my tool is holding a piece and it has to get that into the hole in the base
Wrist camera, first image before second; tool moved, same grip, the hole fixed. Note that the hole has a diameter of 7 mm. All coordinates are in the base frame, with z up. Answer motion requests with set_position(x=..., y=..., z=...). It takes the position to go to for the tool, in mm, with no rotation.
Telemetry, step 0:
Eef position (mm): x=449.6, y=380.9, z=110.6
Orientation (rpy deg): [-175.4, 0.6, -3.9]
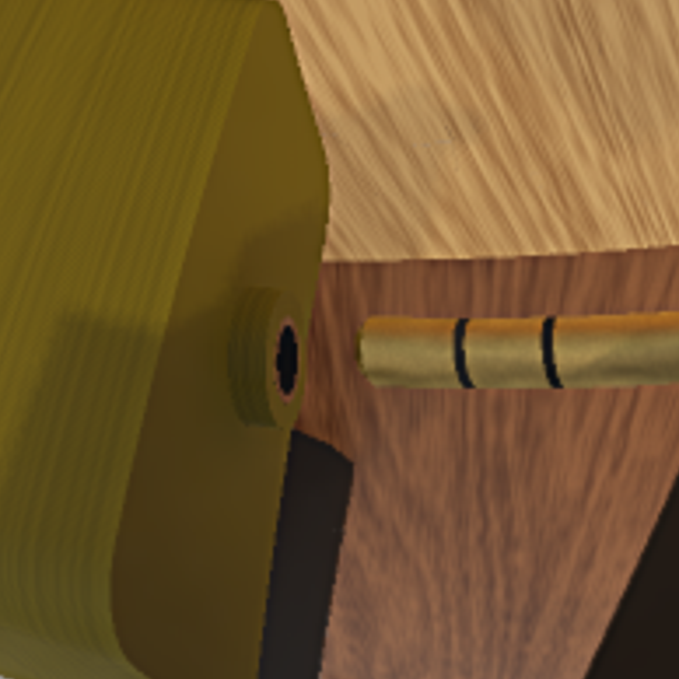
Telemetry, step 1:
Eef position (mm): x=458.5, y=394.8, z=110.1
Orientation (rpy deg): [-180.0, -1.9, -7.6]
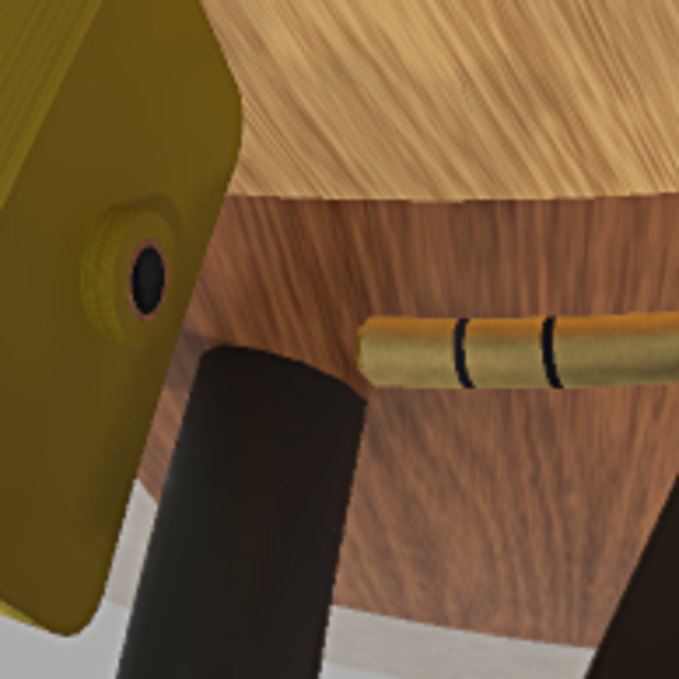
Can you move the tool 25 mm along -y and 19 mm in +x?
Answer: set_position(x=477.5, y=369.8, z=110.1)

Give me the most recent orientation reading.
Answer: [-180.0, -1.9, -7.6]
